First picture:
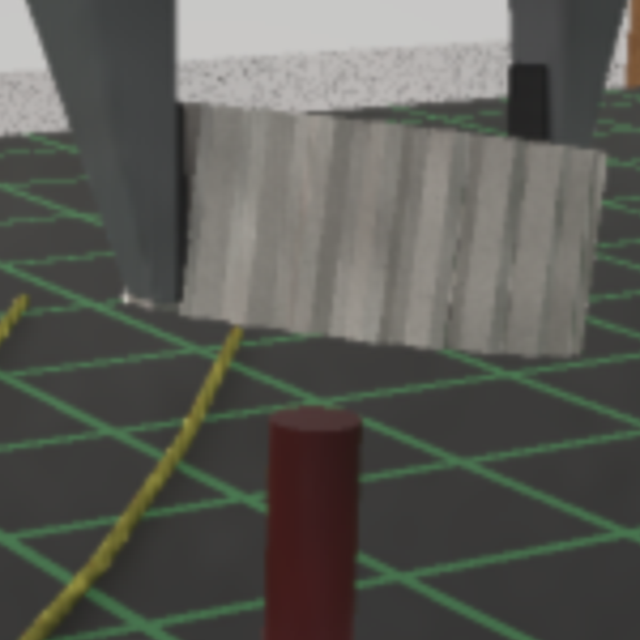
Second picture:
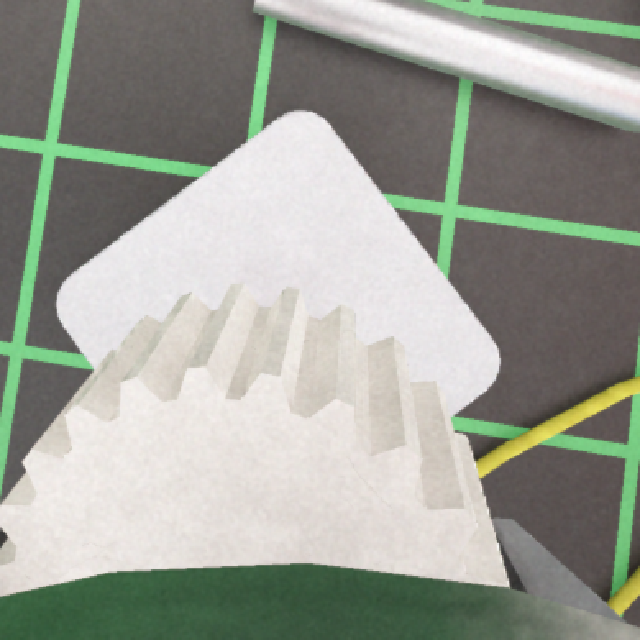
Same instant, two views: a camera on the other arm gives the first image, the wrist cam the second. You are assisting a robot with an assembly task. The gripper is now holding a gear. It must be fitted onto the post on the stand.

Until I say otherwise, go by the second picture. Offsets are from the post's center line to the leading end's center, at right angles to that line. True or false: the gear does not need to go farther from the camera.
False

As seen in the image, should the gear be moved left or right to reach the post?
Right

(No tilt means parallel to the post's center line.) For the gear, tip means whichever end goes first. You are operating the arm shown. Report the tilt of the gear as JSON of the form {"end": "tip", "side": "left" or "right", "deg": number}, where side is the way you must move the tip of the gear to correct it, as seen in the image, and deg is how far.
{"end": "tip", "side": "left", "deg": 11}

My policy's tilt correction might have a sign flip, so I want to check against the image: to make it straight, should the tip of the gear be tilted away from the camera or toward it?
The tip should be tilted away from the camera.

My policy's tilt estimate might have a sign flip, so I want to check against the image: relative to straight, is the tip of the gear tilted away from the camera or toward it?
The tip is tilted toward the camera.
